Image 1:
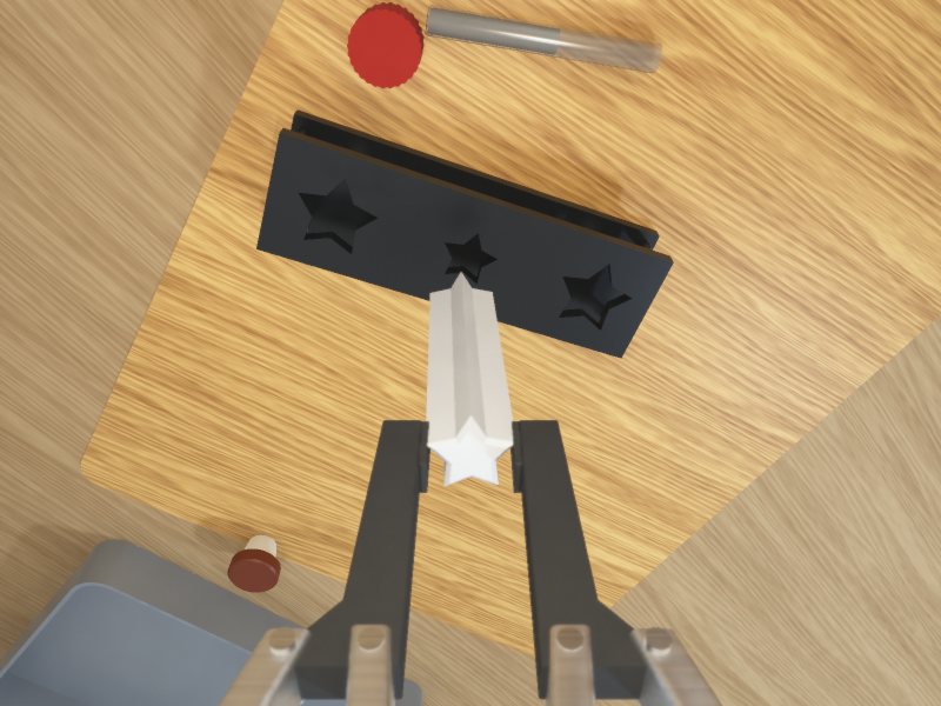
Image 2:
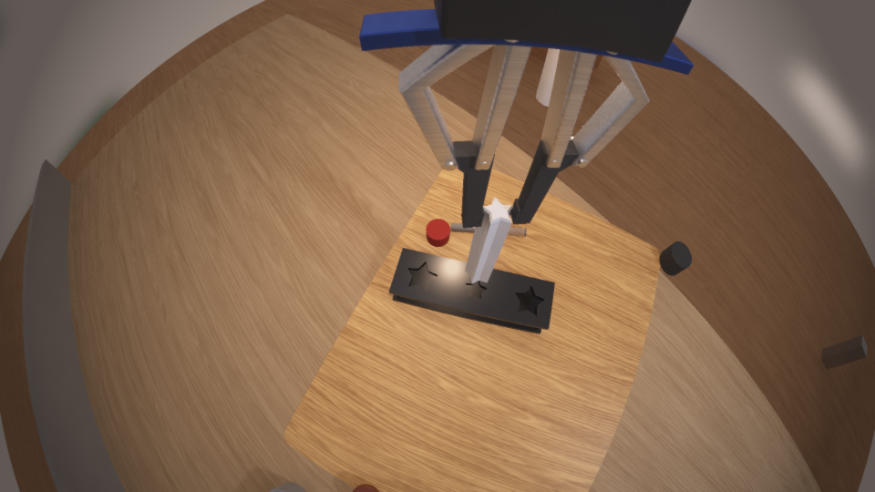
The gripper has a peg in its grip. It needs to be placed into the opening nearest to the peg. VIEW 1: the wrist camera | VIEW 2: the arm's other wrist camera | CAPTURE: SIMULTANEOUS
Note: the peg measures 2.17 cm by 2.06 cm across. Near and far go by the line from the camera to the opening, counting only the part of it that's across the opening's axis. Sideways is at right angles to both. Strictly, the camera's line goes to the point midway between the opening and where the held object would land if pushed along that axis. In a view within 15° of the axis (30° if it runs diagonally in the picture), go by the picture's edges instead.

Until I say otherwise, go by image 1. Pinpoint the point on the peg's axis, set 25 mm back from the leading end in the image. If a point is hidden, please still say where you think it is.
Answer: [463, 332]

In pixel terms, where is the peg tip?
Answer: [461, 300]

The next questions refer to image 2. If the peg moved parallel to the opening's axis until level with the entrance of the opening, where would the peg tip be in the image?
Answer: [473, 287]

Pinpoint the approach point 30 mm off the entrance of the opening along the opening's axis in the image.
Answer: [479, 279]

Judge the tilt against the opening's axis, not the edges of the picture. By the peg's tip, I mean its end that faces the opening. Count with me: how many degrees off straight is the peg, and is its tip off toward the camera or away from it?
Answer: 5.1 degrees, toward the camera.

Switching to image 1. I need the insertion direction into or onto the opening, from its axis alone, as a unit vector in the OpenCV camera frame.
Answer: [0.00, -0.54, 0.84]

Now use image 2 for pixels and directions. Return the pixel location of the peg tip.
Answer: [477, 274]

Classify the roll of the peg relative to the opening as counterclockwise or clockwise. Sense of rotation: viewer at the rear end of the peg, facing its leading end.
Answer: counterclockwise

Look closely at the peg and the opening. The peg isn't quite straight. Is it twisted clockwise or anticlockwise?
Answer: anticlockwise

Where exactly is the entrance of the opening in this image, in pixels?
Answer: [475, 289]

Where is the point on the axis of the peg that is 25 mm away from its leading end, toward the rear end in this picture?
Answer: [482, 260]

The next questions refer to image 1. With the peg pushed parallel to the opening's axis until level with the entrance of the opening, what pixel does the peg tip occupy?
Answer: [462, 254]

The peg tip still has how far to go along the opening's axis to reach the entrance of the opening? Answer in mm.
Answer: 37.8 mm

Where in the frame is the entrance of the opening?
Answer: [468, 258]

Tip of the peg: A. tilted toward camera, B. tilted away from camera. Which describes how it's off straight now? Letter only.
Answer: B

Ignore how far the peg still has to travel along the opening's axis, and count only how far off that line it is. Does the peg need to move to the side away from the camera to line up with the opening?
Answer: Yes
